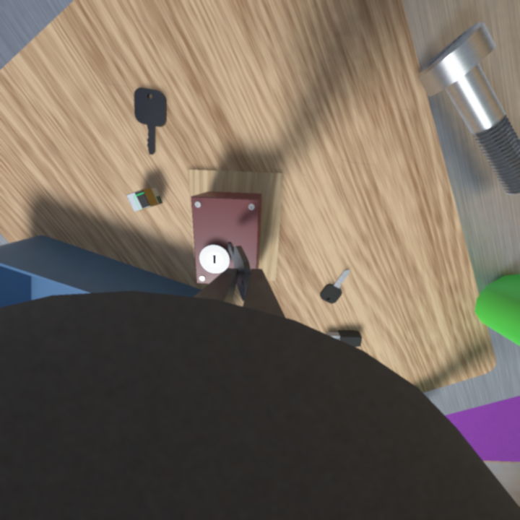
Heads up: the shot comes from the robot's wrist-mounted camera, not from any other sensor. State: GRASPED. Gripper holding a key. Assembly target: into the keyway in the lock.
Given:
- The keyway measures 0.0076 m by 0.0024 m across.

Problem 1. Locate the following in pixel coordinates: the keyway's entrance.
(214, 259)

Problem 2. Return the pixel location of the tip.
(229, 243)

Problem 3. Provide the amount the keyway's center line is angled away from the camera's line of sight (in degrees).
25.4 degrees

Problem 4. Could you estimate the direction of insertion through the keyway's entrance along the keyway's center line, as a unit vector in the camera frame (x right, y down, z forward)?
[0.05, -0.35, 0.94]

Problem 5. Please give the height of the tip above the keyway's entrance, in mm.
10.9 mm

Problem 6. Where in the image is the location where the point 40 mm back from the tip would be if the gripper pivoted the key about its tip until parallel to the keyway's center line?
(215, 264)

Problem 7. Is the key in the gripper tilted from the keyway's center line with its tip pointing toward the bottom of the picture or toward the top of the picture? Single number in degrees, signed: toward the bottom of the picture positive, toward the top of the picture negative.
-11.6

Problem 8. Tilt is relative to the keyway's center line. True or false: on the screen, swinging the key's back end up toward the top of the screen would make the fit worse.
False

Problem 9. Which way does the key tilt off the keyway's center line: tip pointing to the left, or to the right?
Left

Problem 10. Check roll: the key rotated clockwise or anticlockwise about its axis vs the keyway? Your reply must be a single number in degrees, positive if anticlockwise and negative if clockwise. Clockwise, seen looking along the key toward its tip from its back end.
0.4

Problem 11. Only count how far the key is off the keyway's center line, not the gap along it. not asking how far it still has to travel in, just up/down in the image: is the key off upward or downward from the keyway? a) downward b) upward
b

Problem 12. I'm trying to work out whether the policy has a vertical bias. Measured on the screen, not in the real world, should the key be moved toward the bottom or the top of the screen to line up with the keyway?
Bottom
